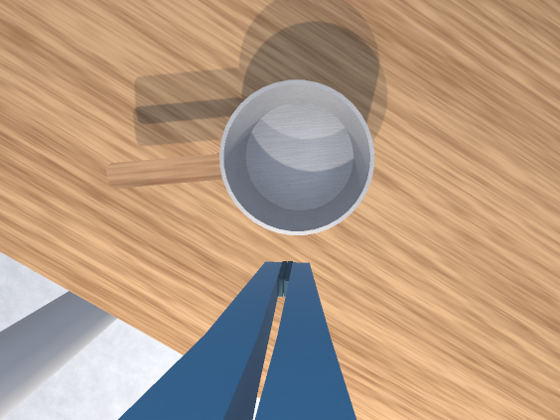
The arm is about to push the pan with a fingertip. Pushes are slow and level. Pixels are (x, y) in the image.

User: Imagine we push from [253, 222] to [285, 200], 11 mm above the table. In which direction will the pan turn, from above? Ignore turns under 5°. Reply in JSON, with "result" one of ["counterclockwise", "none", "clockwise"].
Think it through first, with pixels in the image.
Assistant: In the image, it goes mostly right.
The center of mass is at [291, 158].
The push's line passes below the center of mass.
Pushing right, below the center of mass, turns it counterclockwise.
Answer: {"result": "counterclockwise"}
